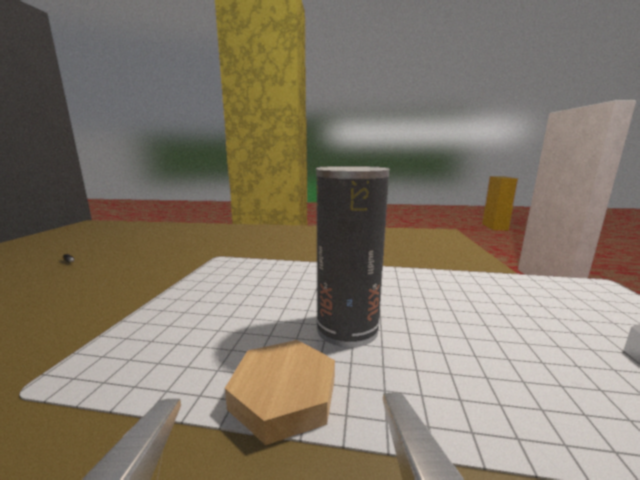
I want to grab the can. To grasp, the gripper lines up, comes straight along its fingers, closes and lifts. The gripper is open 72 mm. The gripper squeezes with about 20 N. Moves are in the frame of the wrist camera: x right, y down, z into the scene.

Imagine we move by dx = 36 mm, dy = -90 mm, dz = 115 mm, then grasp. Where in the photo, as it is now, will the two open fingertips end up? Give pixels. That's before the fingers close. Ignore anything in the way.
(301, 196) and (398, 195)

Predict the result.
It's held firmly, and lifts cleanly.
